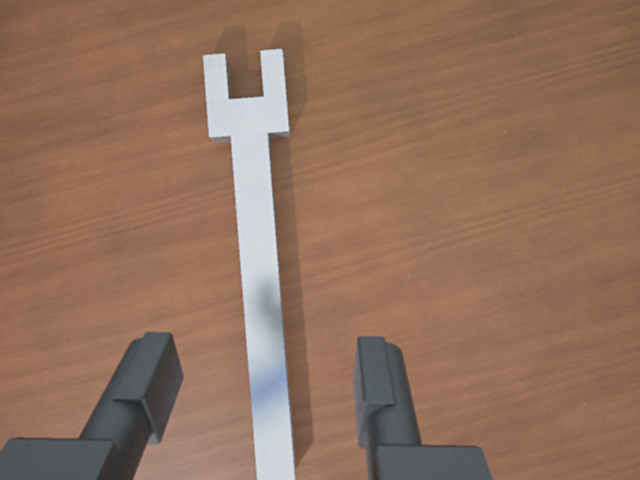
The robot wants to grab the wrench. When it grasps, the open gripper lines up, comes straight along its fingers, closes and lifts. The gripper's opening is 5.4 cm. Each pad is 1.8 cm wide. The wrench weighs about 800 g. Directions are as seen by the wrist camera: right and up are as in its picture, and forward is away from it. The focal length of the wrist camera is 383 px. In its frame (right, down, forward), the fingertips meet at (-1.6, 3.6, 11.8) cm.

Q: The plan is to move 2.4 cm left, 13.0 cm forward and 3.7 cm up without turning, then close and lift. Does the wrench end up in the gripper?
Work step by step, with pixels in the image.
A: Open fingertips: (215, 237) and (299, 238)
Their height above the table: 1.2 cm
Way in: clear.
The fingers overlap it by 0.8 cm from their tips.
Width at the pads: 2.4 cm
Once gripped, the pads press on it about 10° from head-on.
Weight: about 800 g
Center of mass: (259, 247)
The pads can hold that.
Answer: Yes.
